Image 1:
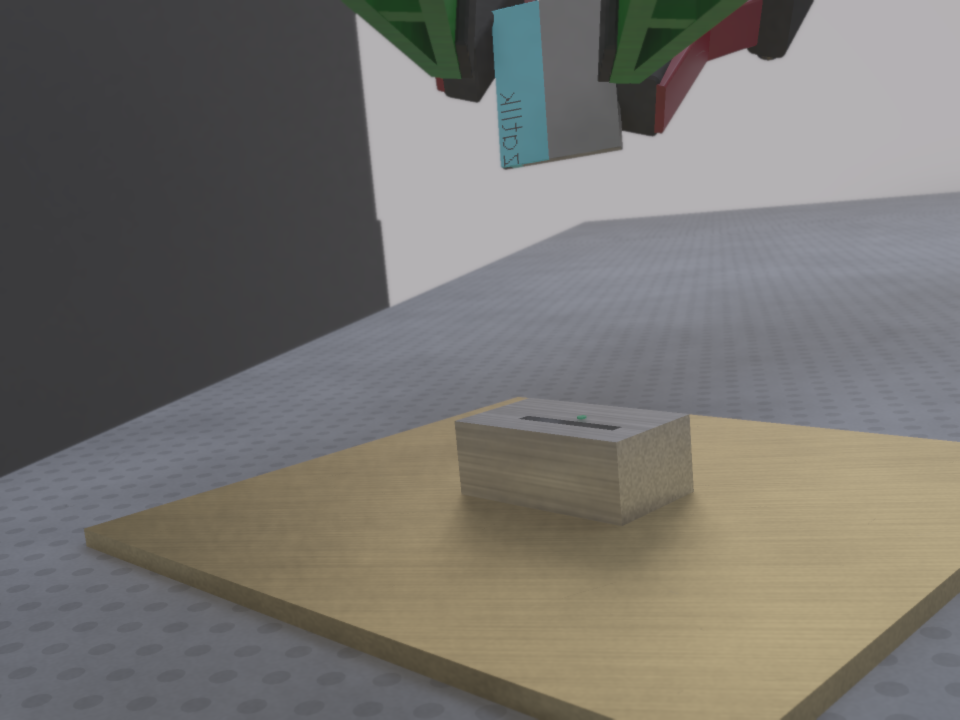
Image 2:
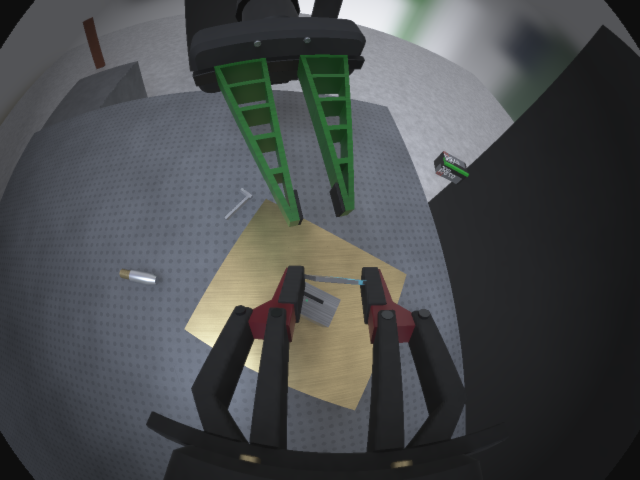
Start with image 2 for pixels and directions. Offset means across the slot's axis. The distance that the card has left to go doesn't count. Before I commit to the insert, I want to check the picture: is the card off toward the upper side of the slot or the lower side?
It's off toward the upper side in the picture.
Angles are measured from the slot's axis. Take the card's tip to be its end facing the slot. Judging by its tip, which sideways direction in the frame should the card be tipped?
Right
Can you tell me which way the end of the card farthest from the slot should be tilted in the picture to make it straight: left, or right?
Left
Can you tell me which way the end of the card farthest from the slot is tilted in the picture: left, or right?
Right
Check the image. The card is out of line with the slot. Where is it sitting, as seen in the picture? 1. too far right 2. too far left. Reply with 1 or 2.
2
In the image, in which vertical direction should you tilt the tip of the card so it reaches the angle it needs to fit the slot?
Down
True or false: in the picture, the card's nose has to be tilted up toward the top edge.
False
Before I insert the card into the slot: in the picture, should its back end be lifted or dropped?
Lifted
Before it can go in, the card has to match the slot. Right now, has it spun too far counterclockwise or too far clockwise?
counterclockwise
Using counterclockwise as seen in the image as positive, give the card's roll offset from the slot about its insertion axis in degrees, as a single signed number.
23.3
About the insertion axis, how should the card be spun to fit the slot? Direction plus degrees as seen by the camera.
CW 23.3°
